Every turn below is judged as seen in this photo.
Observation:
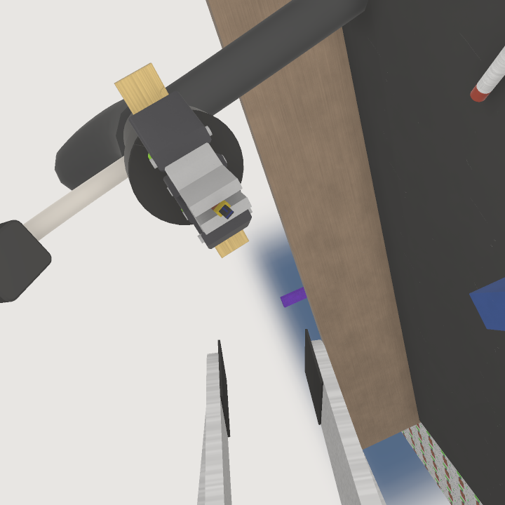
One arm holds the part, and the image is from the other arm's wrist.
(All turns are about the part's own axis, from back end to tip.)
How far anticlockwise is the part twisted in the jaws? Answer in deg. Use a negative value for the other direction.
16.8
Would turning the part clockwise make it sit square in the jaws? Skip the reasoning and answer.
Yes
